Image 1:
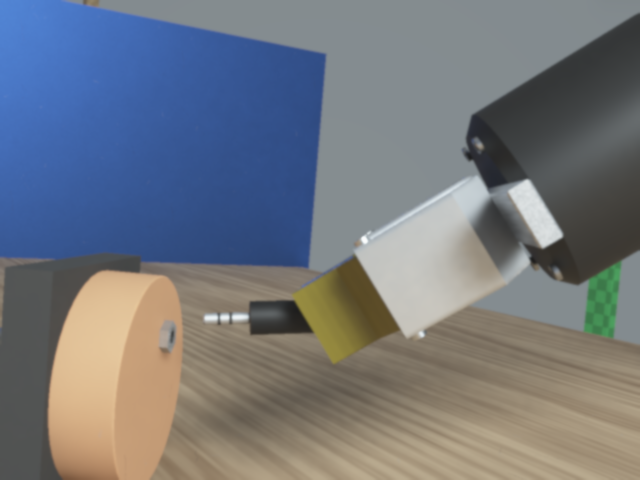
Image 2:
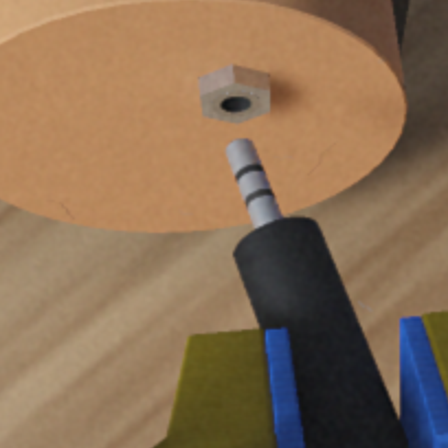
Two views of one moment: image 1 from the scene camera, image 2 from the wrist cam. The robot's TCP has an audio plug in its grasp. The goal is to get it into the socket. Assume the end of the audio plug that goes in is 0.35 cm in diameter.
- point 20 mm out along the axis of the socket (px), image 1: (236, 343)
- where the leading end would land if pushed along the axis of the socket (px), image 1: (173, 316)
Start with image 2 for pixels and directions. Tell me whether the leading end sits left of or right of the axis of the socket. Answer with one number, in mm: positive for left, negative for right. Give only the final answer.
0.2
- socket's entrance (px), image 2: (235, 104)
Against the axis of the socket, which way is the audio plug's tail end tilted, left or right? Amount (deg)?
right, 14°
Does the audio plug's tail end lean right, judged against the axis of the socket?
yes
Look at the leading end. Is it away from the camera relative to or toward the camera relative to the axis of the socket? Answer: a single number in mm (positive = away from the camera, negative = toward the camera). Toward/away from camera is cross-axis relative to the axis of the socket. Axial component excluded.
-6.4
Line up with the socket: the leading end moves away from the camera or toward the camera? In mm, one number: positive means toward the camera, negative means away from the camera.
-6.4
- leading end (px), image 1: (203, 319)
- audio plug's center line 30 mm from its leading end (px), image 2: (325, 366)
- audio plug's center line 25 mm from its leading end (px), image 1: (286, 317)
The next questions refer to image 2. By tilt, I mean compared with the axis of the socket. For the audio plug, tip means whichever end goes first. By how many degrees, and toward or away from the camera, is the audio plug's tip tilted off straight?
5 degrees, away from the camera.
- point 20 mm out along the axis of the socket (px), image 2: (249, 249)
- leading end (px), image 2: (238, 144)
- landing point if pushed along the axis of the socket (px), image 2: (232, 76)
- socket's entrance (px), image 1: (172, 337)
